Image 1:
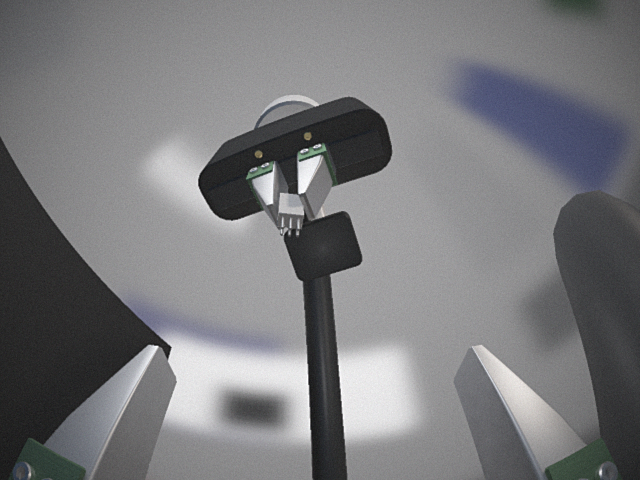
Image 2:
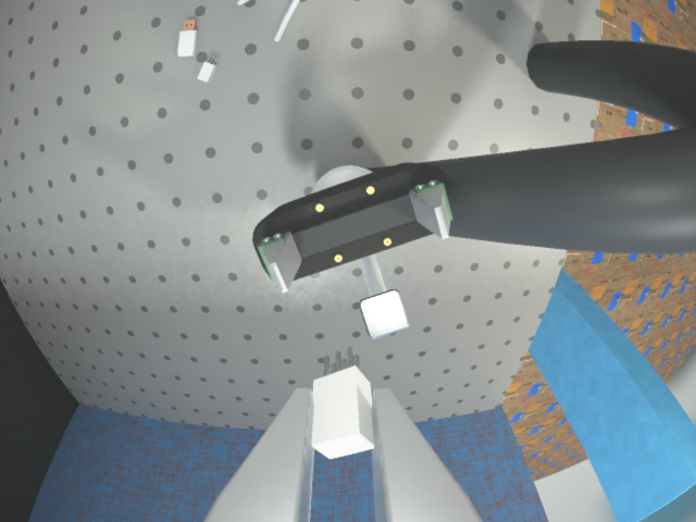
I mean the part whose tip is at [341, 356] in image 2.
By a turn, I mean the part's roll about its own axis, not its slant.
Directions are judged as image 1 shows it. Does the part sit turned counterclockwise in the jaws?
no
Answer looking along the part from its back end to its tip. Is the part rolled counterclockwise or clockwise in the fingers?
counterclockwise
